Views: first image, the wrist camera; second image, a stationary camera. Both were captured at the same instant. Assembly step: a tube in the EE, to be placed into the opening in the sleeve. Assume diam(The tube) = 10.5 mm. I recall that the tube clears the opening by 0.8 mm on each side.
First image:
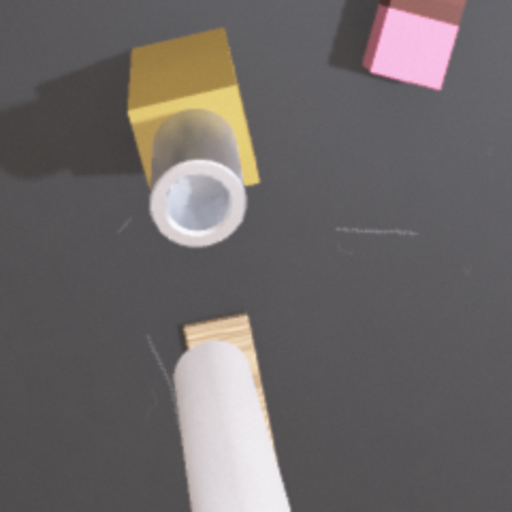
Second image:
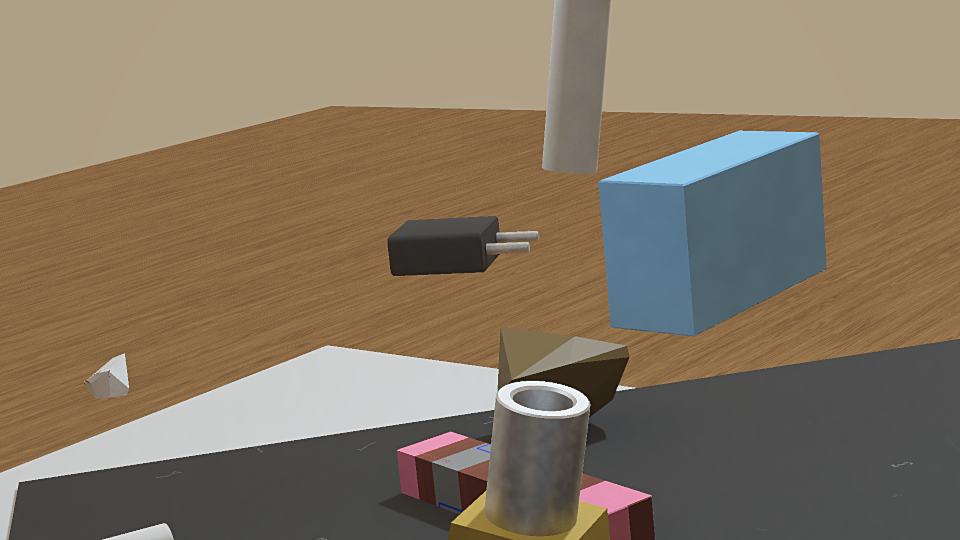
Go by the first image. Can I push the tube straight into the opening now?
Not yet. Tilt the tube's back end 5° left and 5° away from the camera, pivoting on its leading end. Then slide it straight in.
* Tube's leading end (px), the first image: [211, 374]
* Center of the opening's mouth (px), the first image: [198, 205]
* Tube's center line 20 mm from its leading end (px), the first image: [234, 482]
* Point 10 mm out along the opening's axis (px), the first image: [199, 232]
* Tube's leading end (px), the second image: [569, 169]
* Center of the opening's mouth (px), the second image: [543, 398]
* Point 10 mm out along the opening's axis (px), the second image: [548, 351]
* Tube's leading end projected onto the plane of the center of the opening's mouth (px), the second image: [544, 397]
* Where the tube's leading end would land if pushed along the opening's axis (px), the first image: [200, 204]
